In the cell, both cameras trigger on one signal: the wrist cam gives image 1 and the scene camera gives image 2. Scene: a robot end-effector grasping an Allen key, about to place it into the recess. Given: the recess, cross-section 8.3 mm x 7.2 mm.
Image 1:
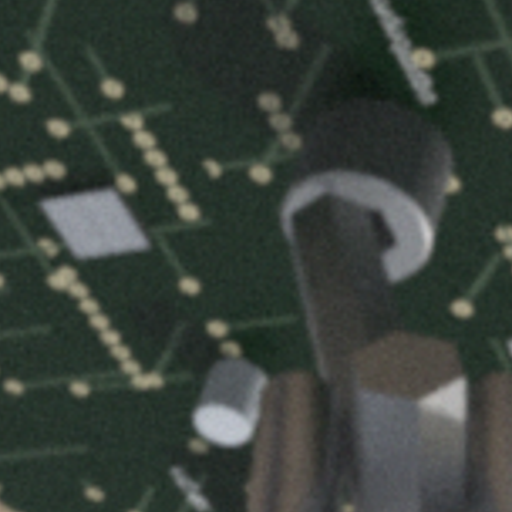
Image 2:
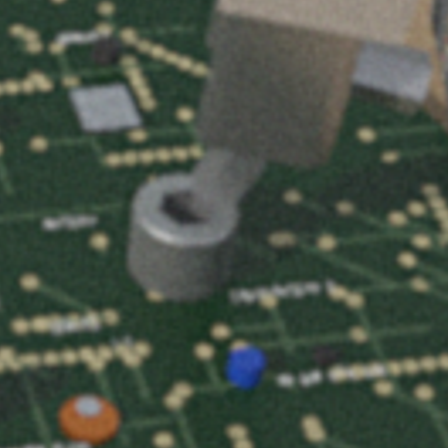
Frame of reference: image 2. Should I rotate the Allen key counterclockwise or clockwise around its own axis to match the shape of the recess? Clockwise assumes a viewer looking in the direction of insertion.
counterclockwise

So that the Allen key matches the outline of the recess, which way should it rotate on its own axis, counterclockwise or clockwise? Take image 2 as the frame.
counterclockwise

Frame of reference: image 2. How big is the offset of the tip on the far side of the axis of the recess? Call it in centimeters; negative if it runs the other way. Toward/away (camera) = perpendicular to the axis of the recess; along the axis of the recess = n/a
0.15

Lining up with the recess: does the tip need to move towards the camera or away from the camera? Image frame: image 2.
towards

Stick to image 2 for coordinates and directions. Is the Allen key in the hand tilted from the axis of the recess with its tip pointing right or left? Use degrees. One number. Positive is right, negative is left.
-12

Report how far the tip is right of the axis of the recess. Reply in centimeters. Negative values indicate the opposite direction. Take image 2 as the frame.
0.38

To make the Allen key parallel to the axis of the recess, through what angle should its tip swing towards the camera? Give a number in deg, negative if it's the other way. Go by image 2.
22

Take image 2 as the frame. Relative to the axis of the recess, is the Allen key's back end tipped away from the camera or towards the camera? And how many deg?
22 degrees towards
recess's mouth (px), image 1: (354, 232)
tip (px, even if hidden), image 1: (328, 226)
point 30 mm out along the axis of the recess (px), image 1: (271, 488)
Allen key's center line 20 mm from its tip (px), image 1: (363, 356)
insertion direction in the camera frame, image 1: [0.22, -0.70, 0.68]
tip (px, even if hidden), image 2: (217, 185)
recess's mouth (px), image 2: (186, 207)
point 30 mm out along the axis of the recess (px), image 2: (208, 36)
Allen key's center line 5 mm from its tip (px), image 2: (228, 170)
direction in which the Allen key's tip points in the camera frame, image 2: [-0.11, 0.51, 0.85]
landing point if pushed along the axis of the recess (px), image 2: (215, 204)
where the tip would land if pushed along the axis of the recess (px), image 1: (337, 200)

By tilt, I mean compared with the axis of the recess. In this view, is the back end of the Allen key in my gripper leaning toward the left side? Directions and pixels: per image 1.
No

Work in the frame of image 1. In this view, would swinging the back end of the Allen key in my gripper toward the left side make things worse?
No

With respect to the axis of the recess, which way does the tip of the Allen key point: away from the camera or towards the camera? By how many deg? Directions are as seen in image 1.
19 degrees away
